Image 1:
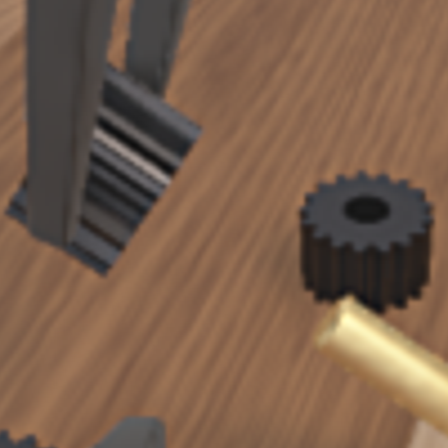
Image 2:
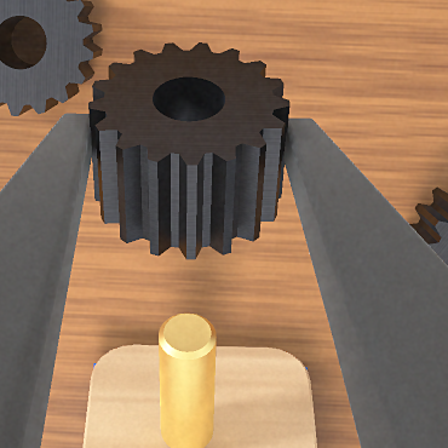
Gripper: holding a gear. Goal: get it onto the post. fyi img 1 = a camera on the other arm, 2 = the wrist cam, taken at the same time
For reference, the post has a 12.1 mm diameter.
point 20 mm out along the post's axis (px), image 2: [187, 266]
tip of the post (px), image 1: [327, 320]
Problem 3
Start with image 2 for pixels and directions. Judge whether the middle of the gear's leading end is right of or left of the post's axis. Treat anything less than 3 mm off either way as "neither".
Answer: neither
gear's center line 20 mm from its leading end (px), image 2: [188, 104]
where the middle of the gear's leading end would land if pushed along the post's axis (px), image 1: [327, 320]
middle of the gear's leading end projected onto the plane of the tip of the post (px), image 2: [187, 332]
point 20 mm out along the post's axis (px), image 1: [243, 263]
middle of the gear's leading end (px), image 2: [187, 190]
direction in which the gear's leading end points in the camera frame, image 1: [0.81, 0.54, 0.24]
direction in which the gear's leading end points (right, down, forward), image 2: [0.00, 0.80, 0.60]
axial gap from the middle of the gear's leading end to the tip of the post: 40.3 mm
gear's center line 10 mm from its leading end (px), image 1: [108, 172]
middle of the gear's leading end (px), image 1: [153, 203]
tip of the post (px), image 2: [187, 332]
